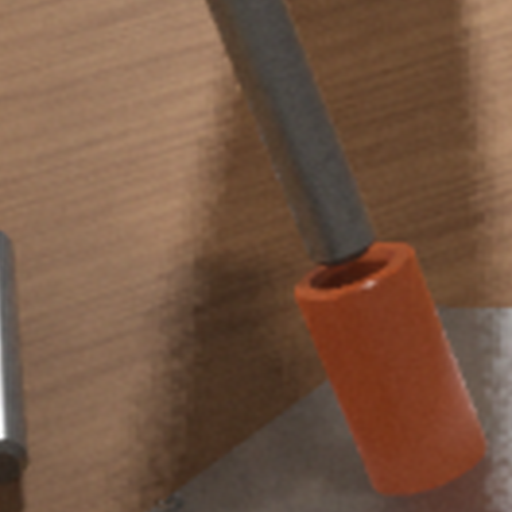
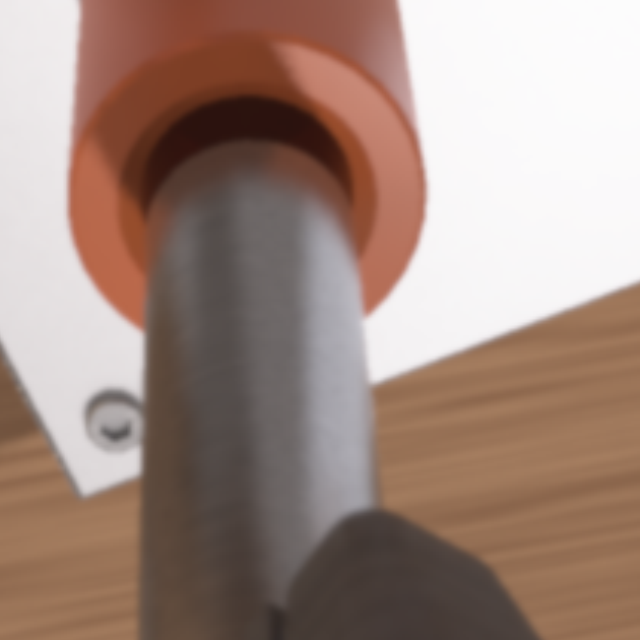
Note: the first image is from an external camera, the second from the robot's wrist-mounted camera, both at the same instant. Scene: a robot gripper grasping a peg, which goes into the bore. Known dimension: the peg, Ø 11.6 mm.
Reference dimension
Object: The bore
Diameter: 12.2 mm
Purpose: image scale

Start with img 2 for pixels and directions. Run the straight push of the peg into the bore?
Yes. It's lined up and straight, so push it straight in.
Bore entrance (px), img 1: [352, 269]
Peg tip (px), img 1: [347, 255]
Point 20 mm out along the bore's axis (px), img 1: [307, 157]
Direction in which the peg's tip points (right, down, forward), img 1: [0.36, 0.87, 0.34]
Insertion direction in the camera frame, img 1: [0.36, 0.87, 0.34]
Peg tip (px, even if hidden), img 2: [249, 224]
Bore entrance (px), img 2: [246, 204]
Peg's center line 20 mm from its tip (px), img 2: [256, 395]
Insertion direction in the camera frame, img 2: [0.03, -0.55, 0.84]
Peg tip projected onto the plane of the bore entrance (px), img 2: [248, 205]
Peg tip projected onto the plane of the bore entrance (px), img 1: [352, 269]
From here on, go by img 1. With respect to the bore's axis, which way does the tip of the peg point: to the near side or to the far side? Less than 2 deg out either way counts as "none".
none
